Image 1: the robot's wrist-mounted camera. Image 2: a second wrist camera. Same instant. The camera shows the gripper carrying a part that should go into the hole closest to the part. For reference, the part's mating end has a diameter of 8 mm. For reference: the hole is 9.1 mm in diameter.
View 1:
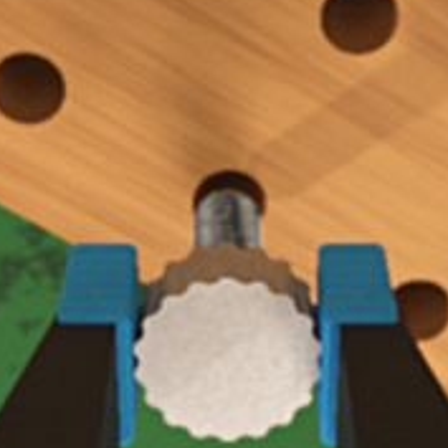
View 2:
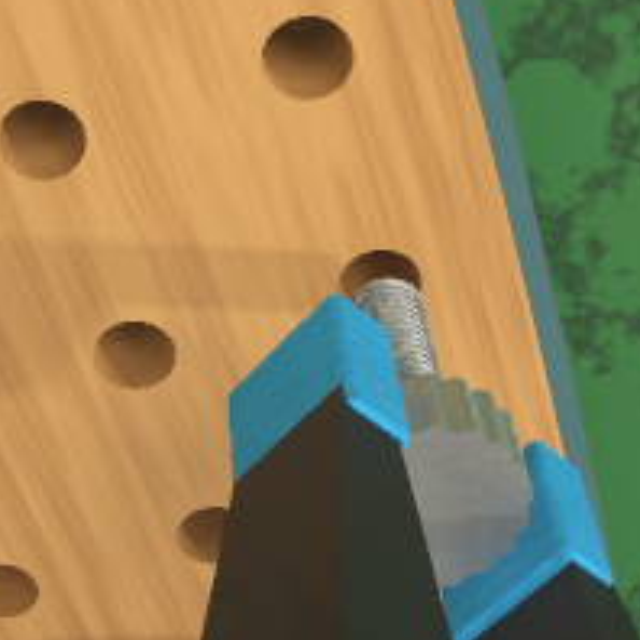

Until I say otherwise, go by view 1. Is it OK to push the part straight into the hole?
Yes. It's lined up and straight, so guide it straight in.
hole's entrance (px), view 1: (229, 203)
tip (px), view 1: (227, 219)
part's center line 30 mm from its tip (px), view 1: (228, 347)
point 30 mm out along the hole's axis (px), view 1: (229, 327)
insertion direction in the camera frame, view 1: [0.00, -0.47, 0.88]
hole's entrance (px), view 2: (379, 286)
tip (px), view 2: (386, 307)
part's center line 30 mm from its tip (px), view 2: (423, 492)
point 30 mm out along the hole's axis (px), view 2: (415, 463)
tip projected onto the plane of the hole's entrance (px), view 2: (381, 286)
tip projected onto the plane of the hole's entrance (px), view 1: (227, 204)
